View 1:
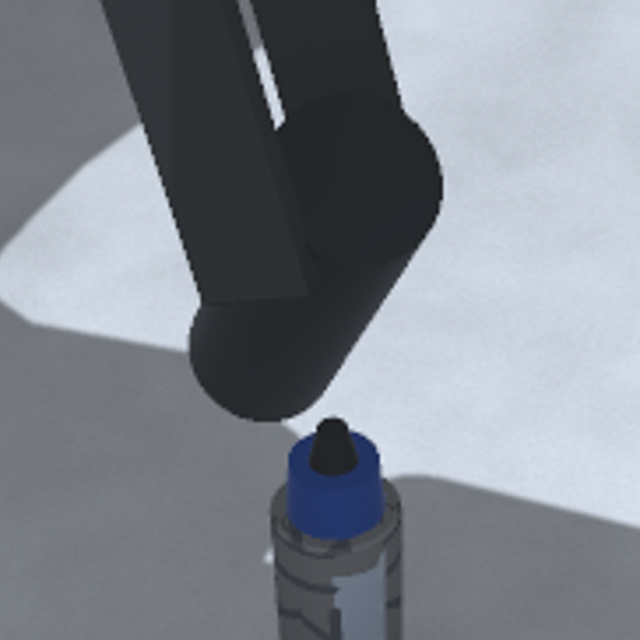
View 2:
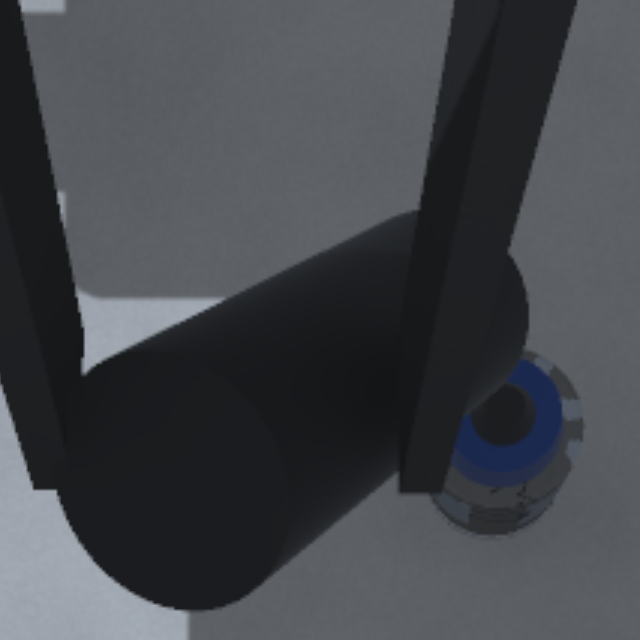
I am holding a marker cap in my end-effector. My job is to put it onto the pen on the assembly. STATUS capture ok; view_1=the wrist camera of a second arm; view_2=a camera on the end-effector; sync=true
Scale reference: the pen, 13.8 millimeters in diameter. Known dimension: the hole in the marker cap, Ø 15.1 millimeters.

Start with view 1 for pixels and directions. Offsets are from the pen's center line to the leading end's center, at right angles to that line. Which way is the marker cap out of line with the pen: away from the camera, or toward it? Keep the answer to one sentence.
It is out of line toward the camera.
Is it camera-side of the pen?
Yes.
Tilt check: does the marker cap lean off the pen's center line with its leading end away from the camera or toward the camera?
Away
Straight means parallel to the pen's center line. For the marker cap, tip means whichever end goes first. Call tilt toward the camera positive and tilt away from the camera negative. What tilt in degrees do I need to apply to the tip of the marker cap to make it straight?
+31°
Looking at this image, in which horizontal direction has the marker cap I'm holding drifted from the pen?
To the left.
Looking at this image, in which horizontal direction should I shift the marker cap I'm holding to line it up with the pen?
To the right.
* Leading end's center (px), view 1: (261, 350)
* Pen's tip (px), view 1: (332, 427)
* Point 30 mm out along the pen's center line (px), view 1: (324, 237)
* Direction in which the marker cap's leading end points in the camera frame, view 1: [-0.19, 0.14, 0.97]
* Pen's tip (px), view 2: (504, 405)
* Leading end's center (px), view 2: (432, 312)
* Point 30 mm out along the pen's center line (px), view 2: (516, 344)
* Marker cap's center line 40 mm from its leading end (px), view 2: (231, 442)
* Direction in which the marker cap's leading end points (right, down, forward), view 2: [0.48, -0.41, 0.78]
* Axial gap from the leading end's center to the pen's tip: 16.6 mm
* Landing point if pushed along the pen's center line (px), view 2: (434, 348)
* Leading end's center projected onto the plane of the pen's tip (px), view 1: (269, 451)
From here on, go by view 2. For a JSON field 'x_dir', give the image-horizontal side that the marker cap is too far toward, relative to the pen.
left
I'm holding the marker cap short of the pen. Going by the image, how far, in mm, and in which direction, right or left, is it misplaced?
7.2 mm, left
